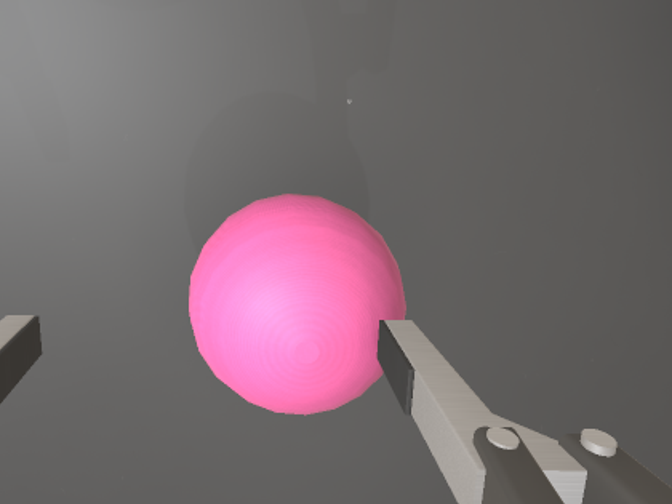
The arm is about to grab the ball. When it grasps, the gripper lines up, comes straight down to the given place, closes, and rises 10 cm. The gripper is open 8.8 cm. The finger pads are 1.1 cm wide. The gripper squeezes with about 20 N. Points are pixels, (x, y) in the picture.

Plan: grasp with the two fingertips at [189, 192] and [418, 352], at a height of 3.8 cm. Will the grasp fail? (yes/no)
no
